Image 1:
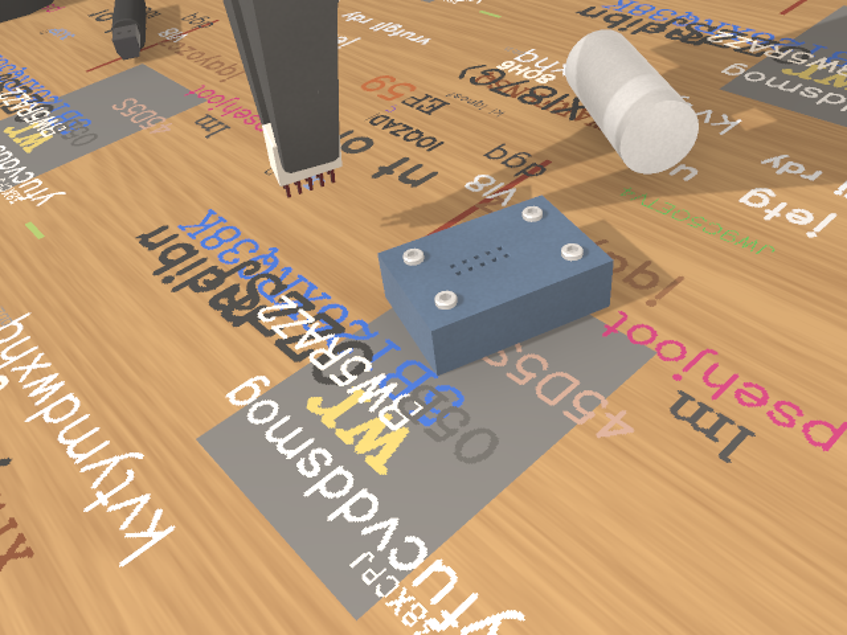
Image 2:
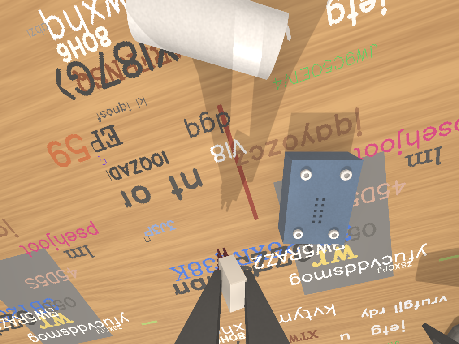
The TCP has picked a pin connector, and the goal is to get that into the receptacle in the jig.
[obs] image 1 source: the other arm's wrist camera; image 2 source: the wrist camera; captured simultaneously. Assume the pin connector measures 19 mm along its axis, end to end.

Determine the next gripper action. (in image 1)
Swing the pin connector's back end 5.7 degrees to the left and 21.3 degrees away from the viewer, pivoting on its leading end. Shift the pin connector 31.8 mm to the right and 31.2 mm toward the viewer. Then push it straight in.
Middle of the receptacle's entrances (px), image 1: [479, 260]
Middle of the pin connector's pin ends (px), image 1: [309, 184]
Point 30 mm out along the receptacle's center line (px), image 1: [470, 116]
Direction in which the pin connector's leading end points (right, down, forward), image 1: [-0.05, 0.45, 0.89]
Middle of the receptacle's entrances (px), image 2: [318, 210]
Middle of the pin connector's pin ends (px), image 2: [220, 258]
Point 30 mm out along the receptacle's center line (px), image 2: [359, 270]
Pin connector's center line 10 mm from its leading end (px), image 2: [229, 276]
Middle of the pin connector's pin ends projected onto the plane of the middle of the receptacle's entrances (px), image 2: [221, 253]
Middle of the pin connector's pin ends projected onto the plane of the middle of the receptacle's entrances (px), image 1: [312, 197]
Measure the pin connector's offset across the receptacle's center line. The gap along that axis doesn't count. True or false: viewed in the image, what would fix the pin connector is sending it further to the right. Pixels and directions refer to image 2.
True
